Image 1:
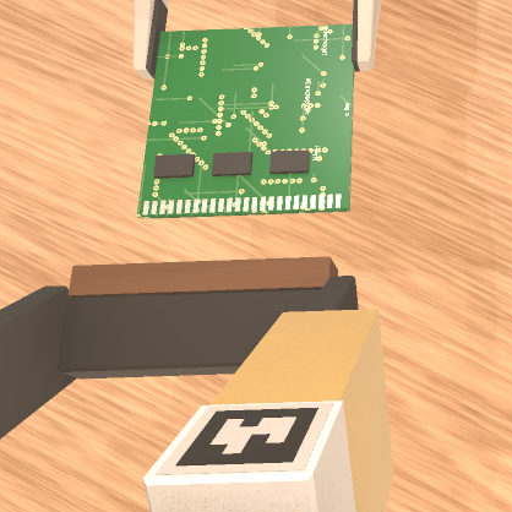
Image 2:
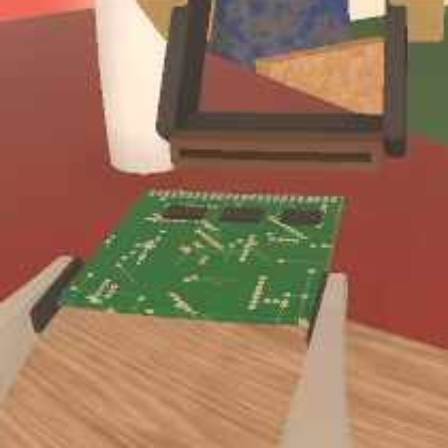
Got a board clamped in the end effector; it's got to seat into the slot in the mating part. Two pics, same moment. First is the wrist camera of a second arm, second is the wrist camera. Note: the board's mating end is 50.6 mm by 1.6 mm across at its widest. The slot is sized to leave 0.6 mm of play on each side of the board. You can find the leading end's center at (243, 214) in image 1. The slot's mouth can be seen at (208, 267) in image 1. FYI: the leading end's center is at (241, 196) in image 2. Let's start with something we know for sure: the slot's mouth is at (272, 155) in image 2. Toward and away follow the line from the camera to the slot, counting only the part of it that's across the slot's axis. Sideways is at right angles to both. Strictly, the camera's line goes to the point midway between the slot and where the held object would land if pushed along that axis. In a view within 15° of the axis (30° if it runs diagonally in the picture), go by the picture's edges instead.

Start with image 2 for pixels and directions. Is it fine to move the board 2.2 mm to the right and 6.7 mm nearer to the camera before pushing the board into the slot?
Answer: Yes. It's already straight, so go ahead.

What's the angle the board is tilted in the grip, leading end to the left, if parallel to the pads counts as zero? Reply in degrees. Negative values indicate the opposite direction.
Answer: 0
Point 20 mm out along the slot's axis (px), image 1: (215, 187)
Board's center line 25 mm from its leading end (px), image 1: (251, 122)
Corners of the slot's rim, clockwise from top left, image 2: (178, 148), (370, 152), (371, 162), (180, 157)
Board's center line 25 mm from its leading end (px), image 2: (215, 244)
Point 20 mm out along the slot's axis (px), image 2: (256, 187)
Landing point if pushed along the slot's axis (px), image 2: (254, 172)
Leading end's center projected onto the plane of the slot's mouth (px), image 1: (238, 274)

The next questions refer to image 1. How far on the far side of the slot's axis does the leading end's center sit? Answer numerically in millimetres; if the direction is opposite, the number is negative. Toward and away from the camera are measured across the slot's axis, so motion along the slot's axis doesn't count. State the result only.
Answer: 2.5
